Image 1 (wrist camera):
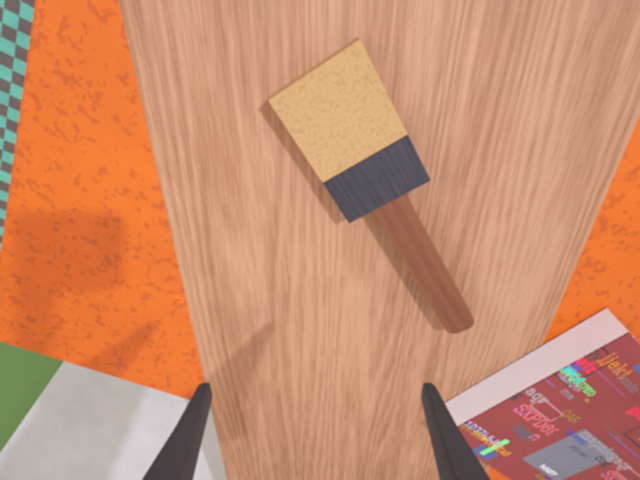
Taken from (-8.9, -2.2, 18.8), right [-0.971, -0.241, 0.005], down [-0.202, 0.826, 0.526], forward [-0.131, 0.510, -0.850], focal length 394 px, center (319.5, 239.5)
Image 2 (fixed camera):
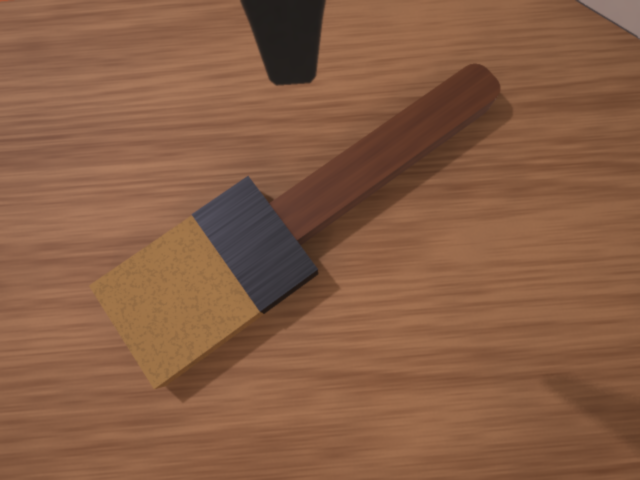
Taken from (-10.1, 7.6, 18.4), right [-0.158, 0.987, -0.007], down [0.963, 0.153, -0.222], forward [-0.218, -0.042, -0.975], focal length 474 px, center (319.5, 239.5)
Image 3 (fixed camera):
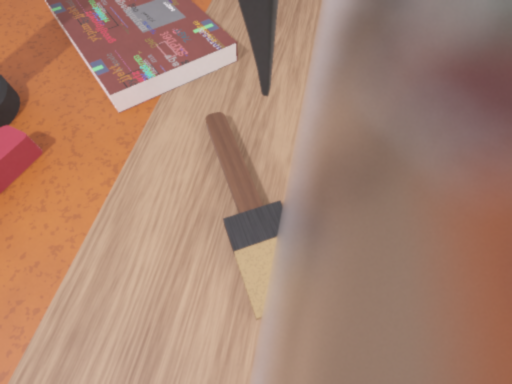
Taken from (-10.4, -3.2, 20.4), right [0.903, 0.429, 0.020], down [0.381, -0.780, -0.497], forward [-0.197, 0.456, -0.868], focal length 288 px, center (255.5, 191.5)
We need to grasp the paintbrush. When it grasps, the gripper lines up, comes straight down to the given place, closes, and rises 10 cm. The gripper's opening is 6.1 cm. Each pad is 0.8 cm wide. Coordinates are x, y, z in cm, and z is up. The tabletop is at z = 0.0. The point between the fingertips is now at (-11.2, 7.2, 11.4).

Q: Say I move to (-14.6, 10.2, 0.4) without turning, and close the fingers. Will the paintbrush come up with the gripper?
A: No.

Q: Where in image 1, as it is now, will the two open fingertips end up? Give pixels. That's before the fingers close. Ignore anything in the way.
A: (309, 269) and (415, 269)

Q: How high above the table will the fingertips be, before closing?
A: 0.4 cm

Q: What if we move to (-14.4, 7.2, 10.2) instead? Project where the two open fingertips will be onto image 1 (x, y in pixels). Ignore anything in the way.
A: (318, 372) and (505, 372)
